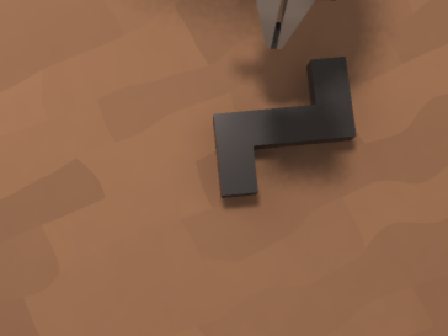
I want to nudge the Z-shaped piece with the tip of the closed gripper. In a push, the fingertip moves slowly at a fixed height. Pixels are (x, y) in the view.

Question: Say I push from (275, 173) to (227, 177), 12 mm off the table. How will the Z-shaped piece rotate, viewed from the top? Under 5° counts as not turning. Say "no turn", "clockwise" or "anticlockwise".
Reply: clockwise
